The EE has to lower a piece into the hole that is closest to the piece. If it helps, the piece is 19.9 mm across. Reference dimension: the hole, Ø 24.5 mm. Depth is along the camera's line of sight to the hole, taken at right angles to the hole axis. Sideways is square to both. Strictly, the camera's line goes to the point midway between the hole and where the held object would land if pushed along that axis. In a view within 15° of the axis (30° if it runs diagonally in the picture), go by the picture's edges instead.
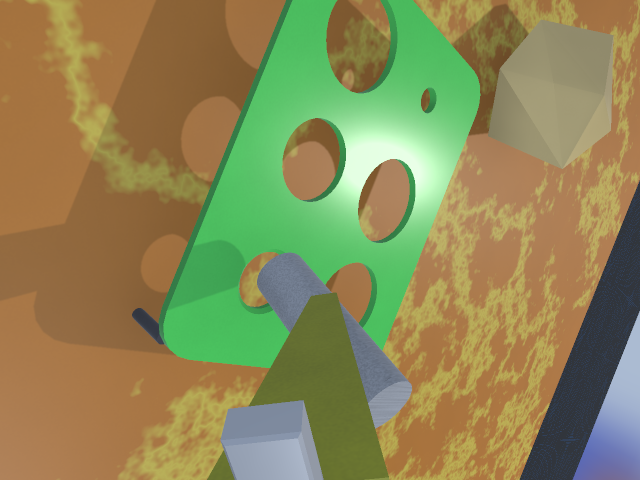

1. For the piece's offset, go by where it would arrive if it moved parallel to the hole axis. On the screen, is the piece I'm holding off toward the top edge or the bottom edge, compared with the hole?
top

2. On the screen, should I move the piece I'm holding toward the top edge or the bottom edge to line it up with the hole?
bottom

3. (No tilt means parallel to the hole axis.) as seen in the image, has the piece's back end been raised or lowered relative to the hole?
it's been lowered.

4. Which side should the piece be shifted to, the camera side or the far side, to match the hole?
The far side, 8 mm.

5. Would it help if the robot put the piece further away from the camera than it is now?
Yes
